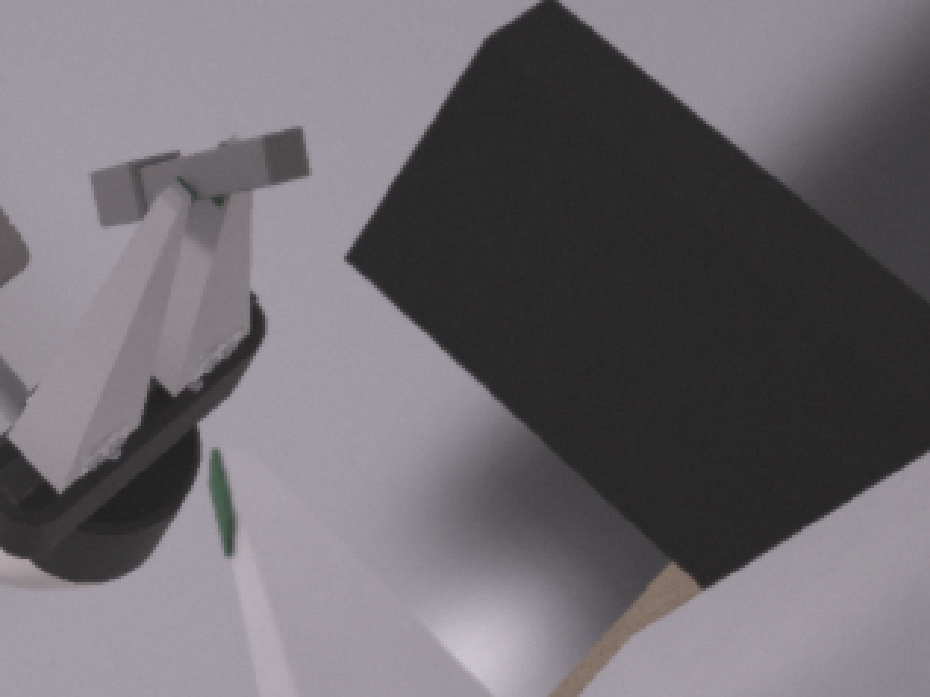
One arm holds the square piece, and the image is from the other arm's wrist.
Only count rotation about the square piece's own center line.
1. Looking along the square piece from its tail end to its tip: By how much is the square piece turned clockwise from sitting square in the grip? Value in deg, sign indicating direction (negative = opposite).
-22

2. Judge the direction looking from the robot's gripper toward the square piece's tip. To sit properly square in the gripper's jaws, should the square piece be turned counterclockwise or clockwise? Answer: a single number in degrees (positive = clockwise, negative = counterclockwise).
22
